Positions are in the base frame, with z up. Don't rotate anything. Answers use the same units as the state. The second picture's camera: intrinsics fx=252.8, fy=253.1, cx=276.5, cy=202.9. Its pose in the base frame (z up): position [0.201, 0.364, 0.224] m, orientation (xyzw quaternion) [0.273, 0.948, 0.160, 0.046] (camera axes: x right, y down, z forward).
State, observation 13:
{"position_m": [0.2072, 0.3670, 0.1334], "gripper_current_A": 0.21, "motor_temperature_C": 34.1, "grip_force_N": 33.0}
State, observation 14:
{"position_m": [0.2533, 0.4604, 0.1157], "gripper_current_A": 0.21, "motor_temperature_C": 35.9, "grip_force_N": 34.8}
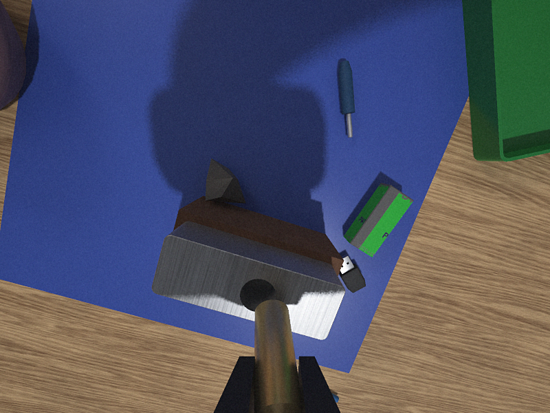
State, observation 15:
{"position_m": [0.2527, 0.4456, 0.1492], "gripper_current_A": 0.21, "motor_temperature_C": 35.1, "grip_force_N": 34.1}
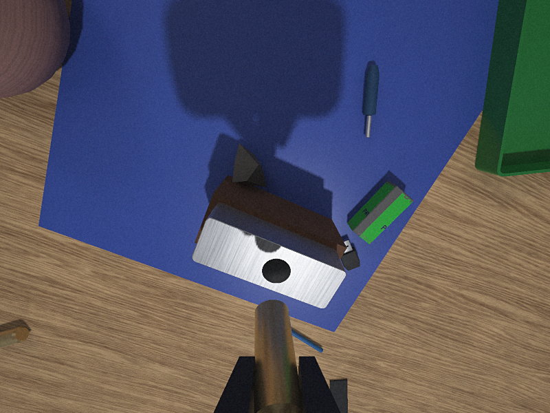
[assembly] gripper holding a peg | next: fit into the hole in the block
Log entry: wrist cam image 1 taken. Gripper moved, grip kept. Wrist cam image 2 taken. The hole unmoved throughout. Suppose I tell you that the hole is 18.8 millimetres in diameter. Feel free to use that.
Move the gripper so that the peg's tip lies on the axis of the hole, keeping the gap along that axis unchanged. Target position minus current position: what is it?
[-0.0007, 0.0034, 0.0000]
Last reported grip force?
34.1 N
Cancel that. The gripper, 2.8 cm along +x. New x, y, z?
[0.2807, 0.4456, 0.1492]
